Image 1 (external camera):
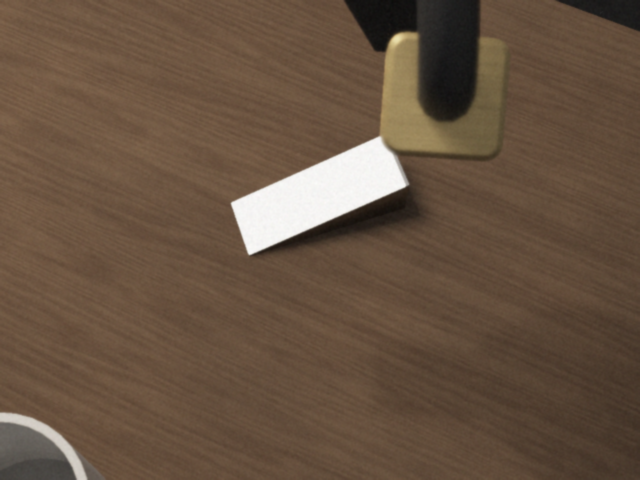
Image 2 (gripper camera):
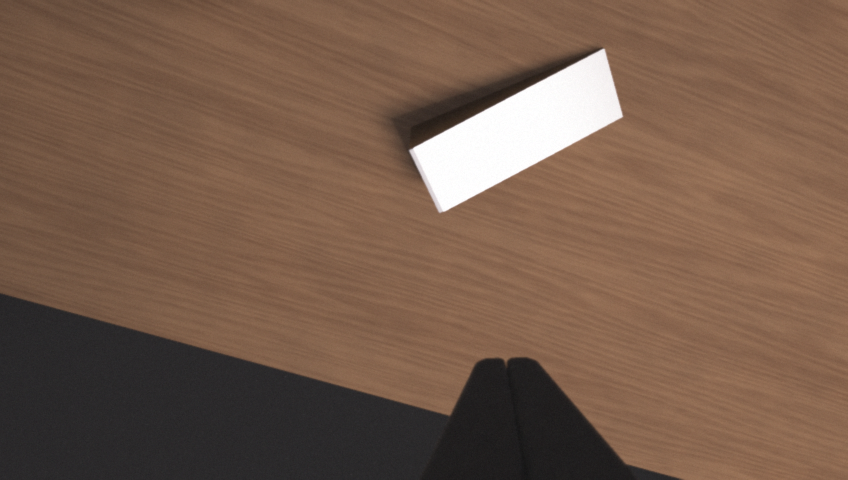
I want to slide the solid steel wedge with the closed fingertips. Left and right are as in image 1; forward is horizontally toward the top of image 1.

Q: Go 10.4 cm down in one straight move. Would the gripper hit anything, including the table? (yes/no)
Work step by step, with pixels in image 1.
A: Path of the gripper's tip: [387, 47] to [372, 184]
Height above the table: 17.9 cm to 7.5 cm
Nothing is in the way.
Answer: no
